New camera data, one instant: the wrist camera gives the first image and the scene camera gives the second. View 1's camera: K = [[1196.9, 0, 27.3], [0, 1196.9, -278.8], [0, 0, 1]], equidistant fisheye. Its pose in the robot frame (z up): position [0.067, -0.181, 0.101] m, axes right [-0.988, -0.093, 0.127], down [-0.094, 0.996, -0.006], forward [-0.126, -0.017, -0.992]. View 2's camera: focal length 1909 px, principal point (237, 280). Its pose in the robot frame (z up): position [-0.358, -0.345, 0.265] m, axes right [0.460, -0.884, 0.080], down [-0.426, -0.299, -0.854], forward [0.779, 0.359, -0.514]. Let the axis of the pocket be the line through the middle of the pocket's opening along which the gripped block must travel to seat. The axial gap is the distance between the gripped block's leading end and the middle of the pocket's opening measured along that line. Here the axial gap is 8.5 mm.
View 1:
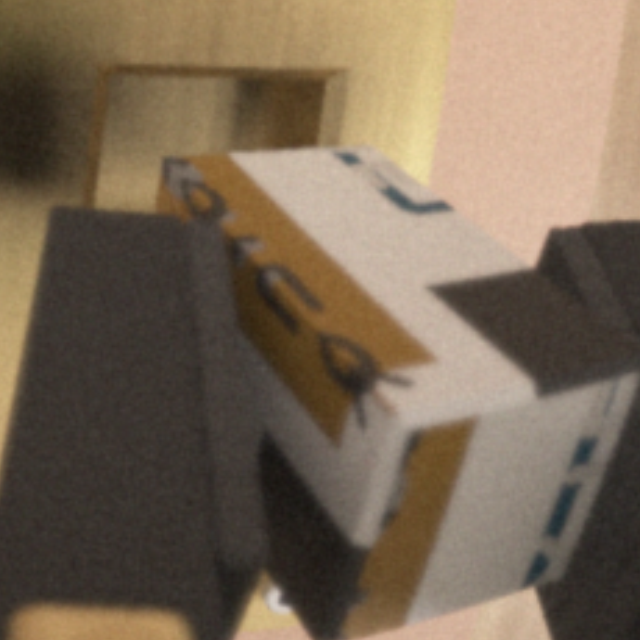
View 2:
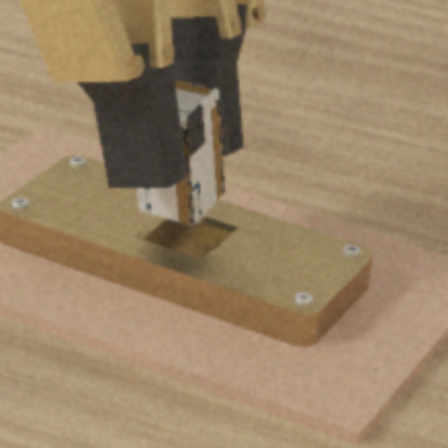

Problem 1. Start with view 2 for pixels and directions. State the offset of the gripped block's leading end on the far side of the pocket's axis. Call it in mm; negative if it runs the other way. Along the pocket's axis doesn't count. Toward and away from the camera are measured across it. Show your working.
View 2: leading end at (182, 203), pocket at (186, 232)
View 1: leading end at (248, 248), pocket at (212, 189)
Let g be the gap along the axis, d the offset away from view 2's camera, and s the offset to the right in view 2
s ≈ -1.7 mm
In view 2 it looks 7.4 mm out along the axis: 0.87 g + 0.49 d = 7.4
In view 1 it looks -0.5 mm across the axis (right is positive): -0.97 d + 0.24 s = -0.5
Solving: g = 8.5 mm, d = 0.1 mm
=> 0.1
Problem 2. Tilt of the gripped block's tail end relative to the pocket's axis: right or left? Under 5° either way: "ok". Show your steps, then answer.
Leading end at (182, 203)
10 mm back along its center line: (180, 171)
If it were straight, that would be at (185, 170)
The difference has a component of 4.9 px left
At about 3.83 px/mm, that's 4.9 / 3.83 = 1.3 mm
Its tail end leans asin(1.3 / 10) = 7° that way, so its leading end points right
=> left
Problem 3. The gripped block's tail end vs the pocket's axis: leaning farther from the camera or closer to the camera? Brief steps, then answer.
If it were straight, the gripped block would be seen about 61° from end-on
It's seen about 57° from end-on
Its tail end leans 61 - 57 = 4° closer to the camera, so its leading end points farther from the camera
=> closer
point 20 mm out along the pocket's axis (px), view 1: (294, 297)
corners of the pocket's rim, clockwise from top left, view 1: (113, 79), (332, 84), (300, 286), (88, 290)
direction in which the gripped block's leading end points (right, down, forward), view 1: [-0.25, -0.08, 0.96]
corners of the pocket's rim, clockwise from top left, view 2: (140, 236), (173, 208), (232, 228), (200, 256)
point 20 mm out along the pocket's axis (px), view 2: (191, 165)
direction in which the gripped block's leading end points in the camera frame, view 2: [0.05, 0.81, 0.59]
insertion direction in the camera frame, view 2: [-0.08, 0.85, 0.51]
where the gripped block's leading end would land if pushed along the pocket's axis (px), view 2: (180, 231)
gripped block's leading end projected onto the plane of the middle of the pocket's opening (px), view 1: (217, 207)
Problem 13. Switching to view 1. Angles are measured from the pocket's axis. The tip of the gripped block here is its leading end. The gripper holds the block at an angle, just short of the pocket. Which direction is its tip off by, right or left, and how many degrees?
Left, 7 degrees
